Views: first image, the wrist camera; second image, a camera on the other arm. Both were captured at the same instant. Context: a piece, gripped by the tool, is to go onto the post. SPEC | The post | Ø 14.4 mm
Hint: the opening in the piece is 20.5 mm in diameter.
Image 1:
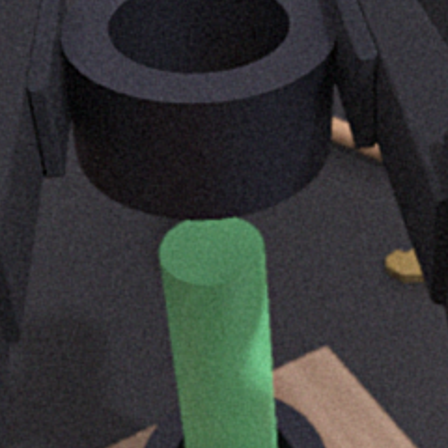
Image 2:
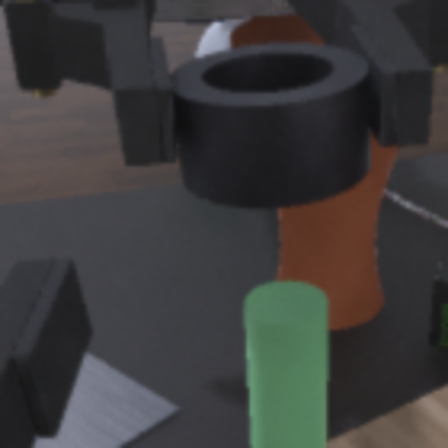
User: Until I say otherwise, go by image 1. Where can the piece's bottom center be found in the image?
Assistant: [202, 136]
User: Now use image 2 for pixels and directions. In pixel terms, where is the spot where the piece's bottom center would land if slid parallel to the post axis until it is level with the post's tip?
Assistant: [279, 286]
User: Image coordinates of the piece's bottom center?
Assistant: [276, 169]
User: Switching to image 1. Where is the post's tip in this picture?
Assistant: [211, 248]
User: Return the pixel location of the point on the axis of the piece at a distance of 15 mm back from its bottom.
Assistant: [198, 30]
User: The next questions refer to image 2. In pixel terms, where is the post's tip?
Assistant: [286, 302]
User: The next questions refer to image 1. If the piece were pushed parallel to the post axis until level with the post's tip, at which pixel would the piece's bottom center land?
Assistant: [216, 274]
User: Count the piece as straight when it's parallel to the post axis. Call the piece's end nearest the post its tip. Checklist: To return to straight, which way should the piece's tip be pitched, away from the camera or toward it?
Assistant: The tip should be pitched 2° toward the camera.
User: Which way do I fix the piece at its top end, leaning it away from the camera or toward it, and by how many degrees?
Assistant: Away from the camera, 2°
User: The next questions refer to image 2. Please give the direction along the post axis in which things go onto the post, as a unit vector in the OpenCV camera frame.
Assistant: [0.00, 0.81, 0.58]
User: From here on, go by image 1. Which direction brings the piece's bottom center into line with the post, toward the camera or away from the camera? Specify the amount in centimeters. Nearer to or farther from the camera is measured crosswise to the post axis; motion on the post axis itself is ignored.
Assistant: Away, 0.5 cm
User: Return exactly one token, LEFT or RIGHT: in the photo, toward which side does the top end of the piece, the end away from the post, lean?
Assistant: RIGHT
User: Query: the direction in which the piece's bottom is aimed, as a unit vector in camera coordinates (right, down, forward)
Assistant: [0.05, 0.82, 0.57]
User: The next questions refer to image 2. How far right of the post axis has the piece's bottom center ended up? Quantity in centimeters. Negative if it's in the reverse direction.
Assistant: -0.1
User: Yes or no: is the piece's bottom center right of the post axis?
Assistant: No
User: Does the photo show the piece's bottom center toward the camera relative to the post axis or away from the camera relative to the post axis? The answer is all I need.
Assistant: Away
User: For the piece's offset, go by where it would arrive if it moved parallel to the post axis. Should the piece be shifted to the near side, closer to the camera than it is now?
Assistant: Yes
